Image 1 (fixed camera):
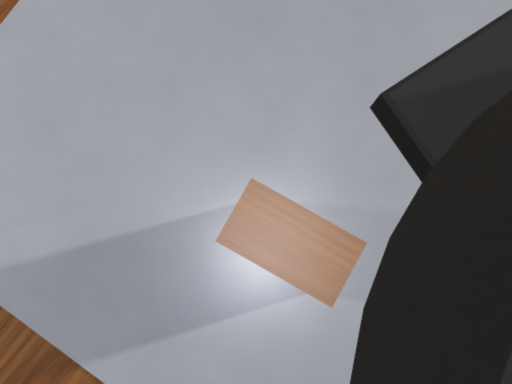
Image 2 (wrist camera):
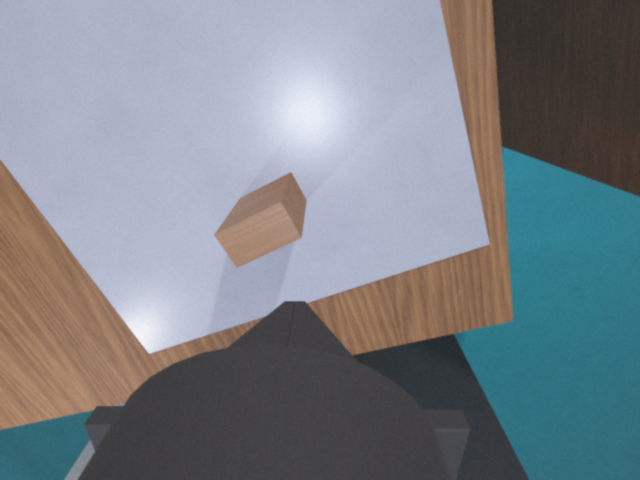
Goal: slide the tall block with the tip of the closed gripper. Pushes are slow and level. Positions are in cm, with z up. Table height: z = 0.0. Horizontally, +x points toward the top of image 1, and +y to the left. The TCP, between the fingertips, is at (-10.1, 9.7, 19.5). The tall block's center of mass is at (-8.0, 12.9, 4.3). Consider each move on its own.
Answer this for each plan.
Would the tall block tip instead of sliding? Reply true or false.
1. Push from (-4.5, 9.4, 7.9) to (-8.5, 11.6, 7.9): true
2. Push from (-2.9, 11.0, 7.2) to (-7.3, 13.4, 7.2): true
